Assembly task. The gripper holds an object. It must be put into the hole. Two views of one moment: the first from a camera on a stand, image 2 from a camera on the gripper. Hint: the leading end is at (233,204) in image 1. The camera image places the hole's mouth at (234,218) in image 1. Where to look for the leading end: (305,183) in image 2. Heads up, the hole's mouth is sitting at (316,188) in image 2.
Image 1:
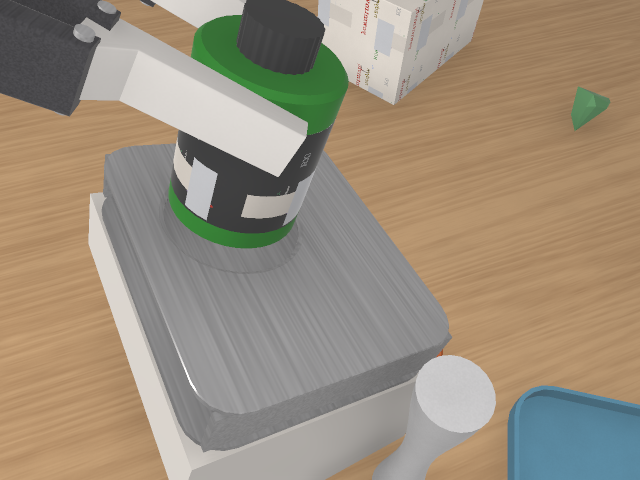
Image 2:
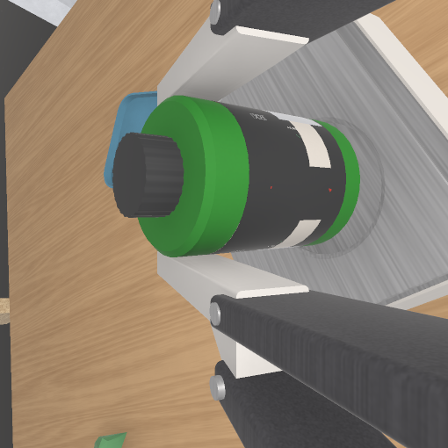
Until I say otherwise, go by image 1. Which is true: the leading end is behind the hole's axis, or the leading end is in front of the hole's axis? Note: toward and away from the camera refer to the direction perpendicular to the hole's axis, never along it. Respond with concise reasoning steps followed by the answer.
Image 1: leading end at (233,204), hole at (234,218)
Image 2: leading end at (305,183), hole at (316,188)
Let g be the gap along the axis, d the offset away from image 1's camera, and s the offset to the right in image 1
s ≈ -1.8 mm
In image 1 it looks 5.1 mm out along the axis: 0.74 g + 0.67 d = 5.1
In image 2 it looks -2.0 mm across the axis (down is positive): 1.0 d + 0.04 s = -2.0
Solving: g = 8.6 mm, d = -1.9 mm
=> in front

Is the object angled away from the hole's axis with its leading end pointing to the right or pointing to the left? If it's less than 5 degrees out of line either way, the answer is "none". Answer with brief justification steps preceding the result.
Leading end at (233,204)
50 mm back along its center line: (262,98)
If it were straight, that would be at (262,98)
The difference has a component of 0.3 px to the right
At about 2.98 px/mm, that's 0.3 / 2.98 = 0.1 mm
Its rear end leans asin(0.1 / 50) = 0° that way
=> none
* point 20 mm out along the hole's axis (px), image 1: (244,181)
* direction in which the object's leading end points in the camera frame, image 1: [-0.31, 0.68, 0.67]
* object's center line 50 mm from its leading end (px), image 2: (207,178)
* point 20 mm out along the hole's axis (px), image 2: (283,187)
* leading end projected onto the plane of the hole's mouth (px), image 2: (319,183)
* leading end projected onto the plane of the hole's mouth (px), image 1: (228,219)

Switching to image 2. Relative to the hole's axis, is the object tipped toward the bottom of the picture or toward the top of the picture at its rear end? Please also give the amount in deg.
0 degrees

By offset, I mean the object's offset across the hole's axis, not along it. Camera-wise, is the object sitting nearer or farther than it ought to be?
nearer

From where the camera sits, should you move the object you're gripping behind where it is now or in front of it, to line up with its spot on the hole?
Behind
